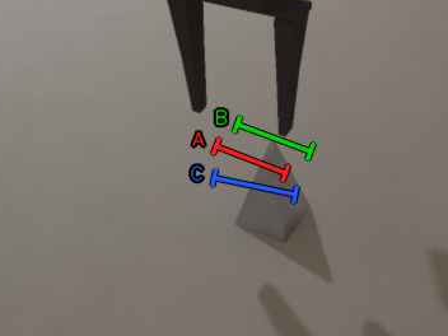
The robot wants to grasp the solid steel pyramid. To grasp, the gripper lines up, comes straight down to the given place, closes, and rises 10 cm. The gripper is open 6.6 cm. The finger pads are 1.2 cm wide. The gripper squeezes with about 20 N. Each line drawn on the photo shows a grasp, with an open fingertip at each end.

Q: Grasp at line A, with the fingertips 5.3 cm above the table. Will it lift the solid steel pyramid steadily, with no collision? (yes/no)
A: yes
